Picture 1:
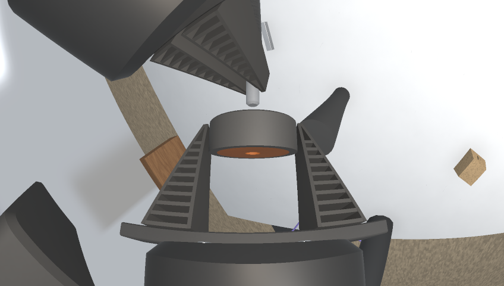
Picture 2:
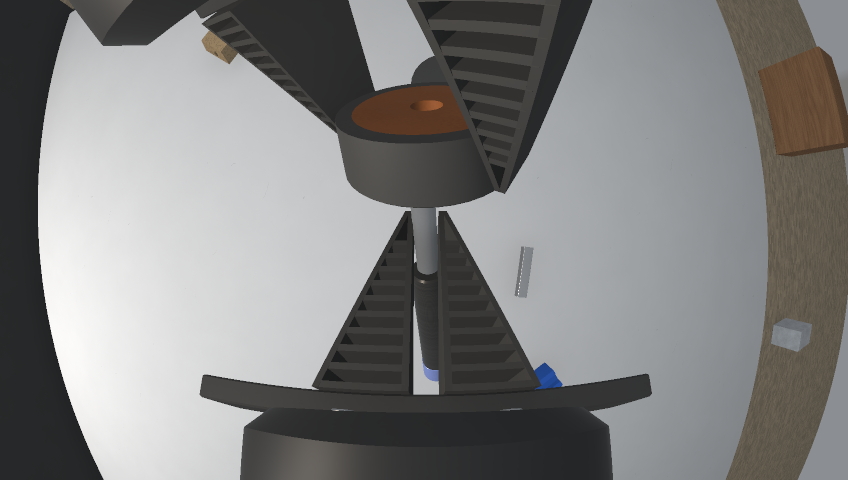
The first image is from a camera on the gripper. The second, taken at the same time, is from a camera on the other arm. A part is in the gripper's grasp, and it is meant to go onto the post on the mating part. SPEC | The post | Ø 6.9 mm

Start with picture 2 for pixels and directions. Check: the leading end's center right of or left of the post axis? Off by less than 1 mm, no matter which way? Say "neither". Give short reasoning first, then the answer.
Leading end at (429, 160), post at (422, 195)
Gap along the axis ≈ 8.6 mm
Pushed straight on, it lands at (431, 188)
Its miss has a component of 10.1 px right
Scale that way ≈ 3.66 px/mm
Offset = 10.1 / 3.66 = 2.8 mm
=> Right
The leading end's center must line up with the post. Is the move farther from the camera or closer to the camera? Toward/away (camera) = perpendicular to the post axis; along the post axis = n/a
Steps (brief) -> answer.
Picture 2: leading end at (429, 160), post at (422, 195)
Picture 1: leading end at (252, 123), post at (252, 105)
Let g be the gap along the axis, d the offset away from picture 2's camera, and s the offset to the right in picture 2
s ≈ 2.8 mm
In picture 2 it looks 9.0 mm out along the axis: 0.84 g + 0.55 d - 0.01 s = 9.0
In picture 1 it looks 0.0 mm across the axis (right is positive): 0.63 d - 0.77 s = 0.0
Solving: g = 8.5 mm, d = 3.4 mm
=> Closer
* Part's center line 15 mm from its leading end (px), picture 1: (253, 152)
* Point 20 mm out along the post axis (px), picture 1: (253, 143)
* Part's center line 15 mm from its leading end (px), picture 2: (426, 107)
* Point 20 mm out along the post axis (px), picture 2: (416, 126)
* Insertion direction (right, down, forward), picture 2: [0.07, 0.76, 0.65]
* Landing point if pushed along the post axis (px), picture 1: (252, 108)
